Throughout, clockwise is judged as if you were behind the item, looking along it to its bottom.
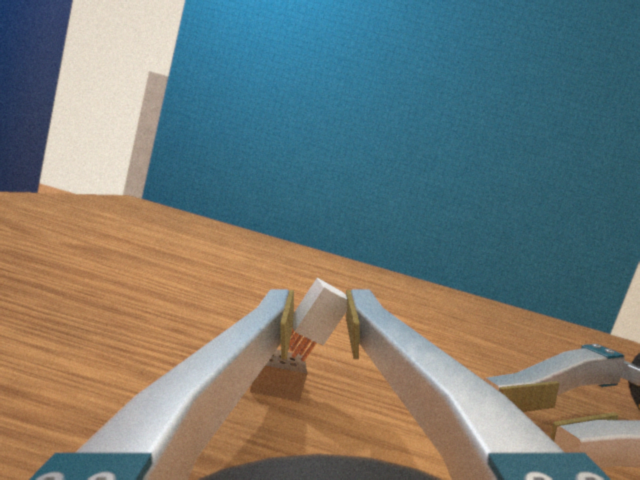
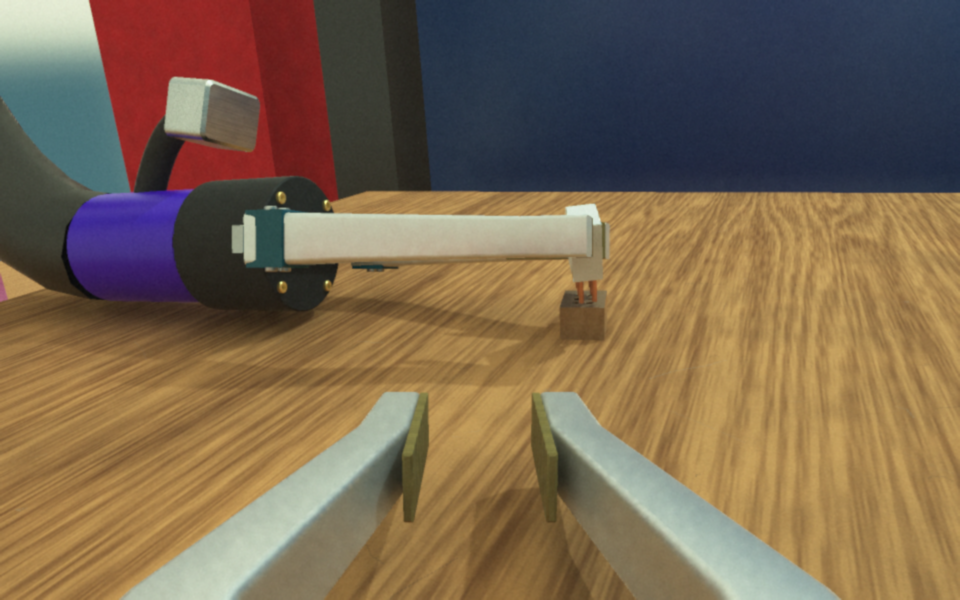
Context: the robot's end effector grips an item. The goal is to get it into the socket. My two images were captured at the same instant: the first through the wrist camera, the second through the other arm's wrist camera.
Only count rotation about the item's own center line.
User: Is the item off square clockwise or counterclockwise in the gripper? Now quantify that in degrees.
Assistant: Counterclockwise, 20°
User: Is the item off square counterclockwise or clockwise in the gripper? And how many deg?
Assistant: Counterclockwise, 20°
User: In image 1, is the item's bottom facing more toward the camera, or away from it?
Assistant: Away
